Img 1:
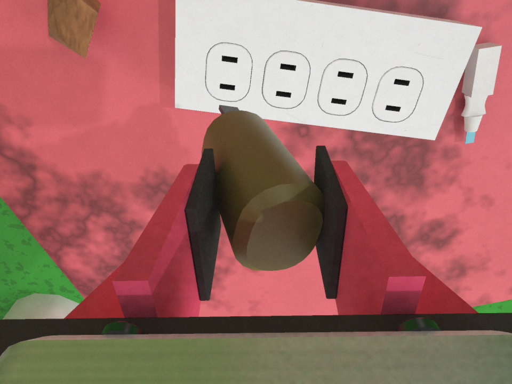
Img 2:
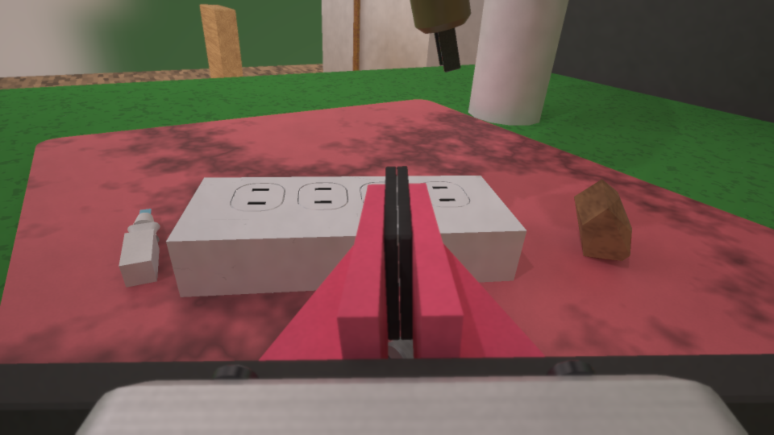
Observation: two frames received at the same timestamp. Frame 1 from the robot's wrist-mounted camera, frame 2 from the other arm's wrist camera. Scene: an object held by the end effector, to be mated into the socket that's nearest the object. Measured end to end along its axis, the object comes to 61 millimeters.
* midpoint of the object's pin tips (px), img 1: (224,125)
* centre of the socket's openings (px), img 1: (228,73)
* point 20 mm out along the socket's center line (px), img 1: (224,84)
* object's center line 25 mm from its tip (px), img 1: (242,159)
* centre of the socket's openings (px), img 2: (443,193)
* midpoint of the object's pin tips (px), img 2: (449,67)
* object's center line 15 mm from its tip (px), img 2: (443,27)
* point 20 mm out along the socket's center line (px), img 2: (449,152)
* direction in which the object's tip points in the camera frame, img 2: [0.24, 0.83, 0.51]
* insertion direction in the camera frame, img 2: [-0.05, 0.87, 0.49]
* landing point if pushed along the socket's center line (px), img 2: (434,189)
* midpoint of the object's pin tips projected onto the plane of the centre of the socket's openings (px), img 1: (234,83)
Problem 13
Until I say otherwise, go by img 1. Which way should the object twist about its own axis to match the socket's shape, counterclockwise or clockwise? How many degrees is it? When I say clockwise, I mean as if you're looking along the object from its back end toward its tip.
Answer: counterclockwise, 6.5 deg
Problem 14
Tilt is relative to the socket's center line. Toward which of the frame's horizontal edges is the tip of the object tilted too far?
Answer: Toward the top edge
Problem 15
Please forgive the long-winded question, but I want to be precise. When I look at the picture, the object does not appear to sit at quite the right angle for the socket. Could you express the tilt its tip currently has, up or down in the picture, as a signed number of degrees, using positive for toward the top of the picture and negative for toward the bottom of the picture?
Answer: +2.5°
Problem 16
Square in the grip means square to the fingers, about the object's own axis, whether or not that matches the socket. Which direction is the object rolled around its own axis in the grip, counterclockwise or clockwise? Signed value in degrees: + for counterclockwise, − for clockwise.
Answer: -16.1
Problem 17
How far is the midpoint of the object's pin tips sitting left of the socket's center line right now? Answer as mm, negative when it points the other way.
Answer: -2
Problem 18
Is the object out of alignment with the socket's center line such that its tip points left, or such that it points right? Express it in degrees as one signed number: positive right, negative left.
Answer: -17.0
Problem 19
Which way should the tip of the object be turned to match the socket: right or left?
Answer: Right
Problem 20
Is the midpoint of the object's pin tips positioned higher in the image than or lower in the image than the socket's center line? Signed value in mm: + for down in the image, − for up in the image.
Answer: 5
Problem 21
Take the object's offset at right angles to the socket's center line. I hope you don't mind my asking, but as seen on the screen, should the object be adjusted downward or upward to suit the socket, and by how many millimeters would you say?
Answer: Upward, 5 mm
